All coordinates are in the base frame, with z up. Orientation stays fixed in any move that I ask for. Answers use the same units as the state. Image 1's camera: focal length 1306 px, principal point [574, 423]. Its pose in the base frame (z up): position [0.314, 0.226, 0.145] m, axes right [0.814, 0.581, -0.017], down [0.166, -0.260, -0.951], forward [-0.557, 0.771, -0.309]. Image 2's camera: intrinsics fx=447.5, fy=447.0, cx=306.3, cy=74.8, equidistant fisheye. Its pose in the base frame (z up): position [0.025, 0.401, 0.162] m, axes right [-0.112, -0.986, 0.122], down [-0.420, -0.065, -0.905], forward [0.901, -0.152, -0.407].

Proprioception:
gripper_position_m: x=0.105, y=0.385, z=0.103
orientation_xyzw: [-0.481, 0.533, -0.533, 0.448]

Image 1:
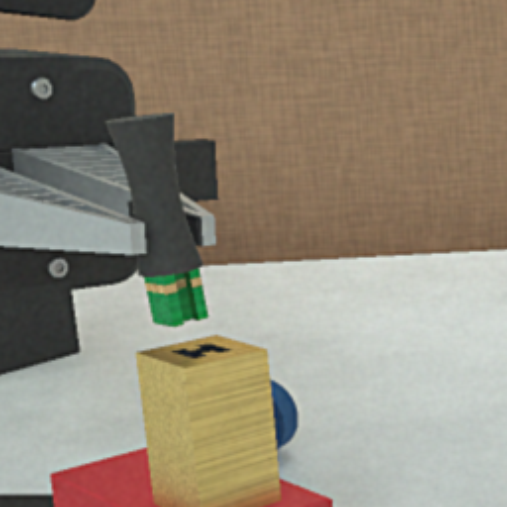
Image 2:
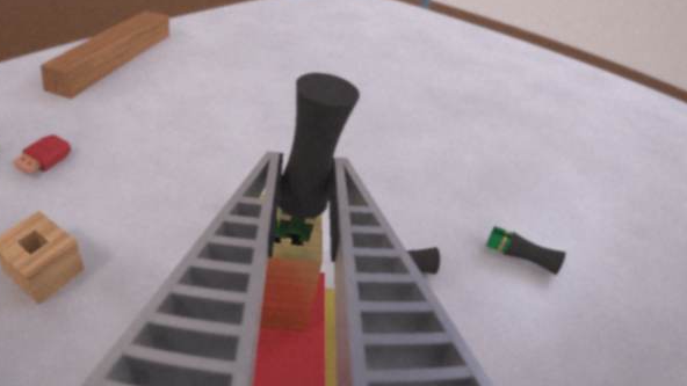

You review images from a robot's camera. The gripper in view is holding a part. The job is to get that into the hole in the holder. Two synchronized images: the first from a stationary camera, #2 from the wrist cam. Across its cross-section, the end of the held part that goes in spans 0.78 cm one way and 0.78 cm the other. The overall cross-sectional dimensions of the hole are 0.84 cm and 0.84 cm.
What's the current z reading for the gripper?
0.103 m
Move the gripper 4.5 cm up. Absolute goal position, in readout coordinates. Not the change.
x=0.105, y=0.385, z=0.148
